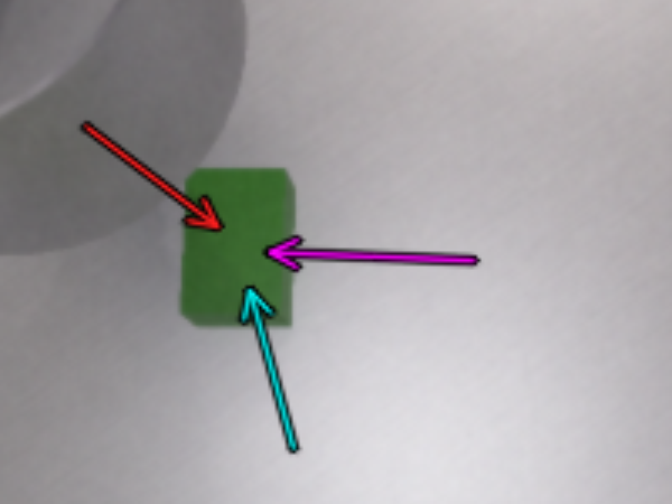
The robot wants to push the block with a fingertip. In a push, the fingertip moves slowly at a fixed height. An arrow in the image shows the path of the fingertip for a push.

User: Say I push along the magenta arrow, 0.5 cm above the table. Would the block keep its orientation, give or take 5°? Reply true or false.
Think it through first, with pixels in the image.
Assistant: The push goes from [474, 260] to [270, 252].
In the image, it goes mostly left.
The center of mass is at [240, 249].
The push's line passes through the center of mass.
Pushing left, through the center of mass, slides it with almost no turn.
Answer: true
